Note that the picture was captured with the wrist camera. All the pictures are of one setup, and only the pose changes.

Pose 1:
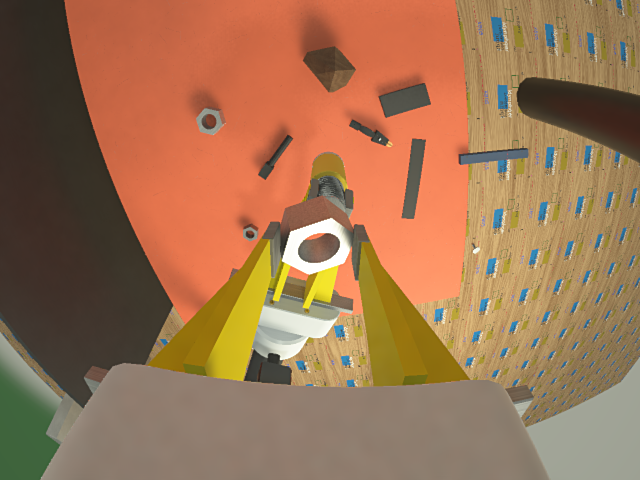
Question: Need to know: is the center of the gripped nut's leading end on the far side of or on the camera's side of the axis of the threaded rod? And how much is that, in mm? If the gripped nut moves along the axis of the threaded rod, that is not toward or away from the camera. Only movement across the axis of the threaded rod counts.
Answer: 0.5 mm to the far side

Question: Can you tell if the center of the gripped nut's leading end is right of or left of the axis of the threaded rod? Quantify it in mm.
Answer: 10.2 mm left
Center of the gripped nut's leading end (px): (311, 224)
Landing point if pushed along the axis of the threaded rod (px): (312, 212)

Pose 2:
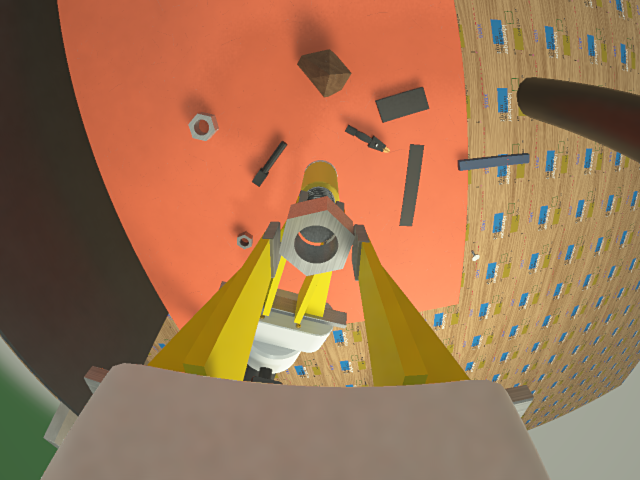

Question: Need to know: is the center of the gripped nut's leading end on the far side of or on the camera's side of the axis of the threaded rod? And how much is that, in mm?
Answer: 0.3 mm to the far side

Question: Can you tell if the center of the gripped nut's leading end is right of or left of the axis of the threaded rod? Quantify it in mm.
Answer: 0.0 mm
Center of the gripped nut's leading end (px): (317, 228)
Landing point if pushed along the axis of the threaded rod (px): (317, 227)
